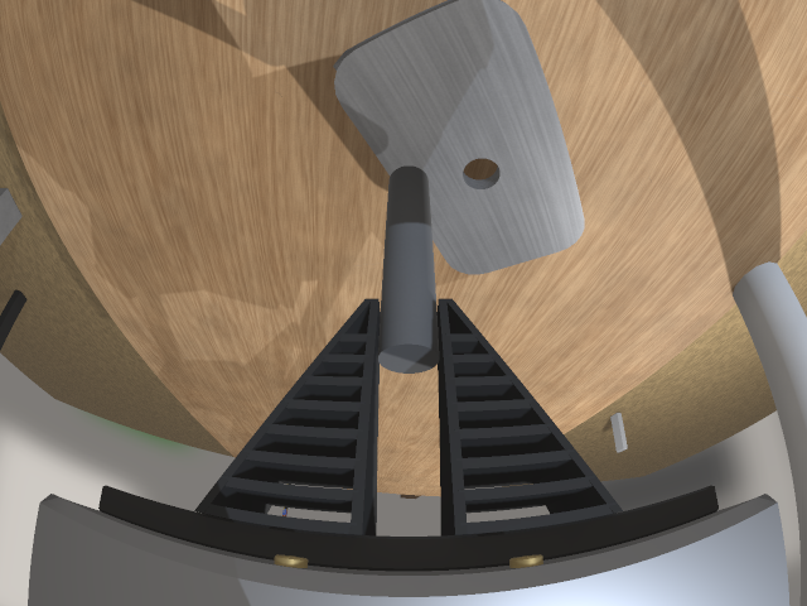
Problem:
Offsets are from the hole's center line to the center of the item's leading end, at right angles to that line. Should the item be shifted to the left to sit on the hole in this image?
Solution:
No
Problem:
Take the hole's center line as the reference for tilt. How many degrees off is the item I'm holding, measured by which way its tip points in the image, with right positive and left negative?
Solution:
-3°
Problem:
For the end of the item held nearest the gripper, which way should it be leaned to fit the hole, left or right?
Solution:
left
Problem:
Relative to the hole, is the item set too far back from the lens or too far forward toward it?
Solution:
Too far forward toward the lens, 5.2 mm.
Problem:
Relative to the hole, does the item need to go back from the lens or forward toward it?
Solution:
Back from the lens, 5.2 mm.
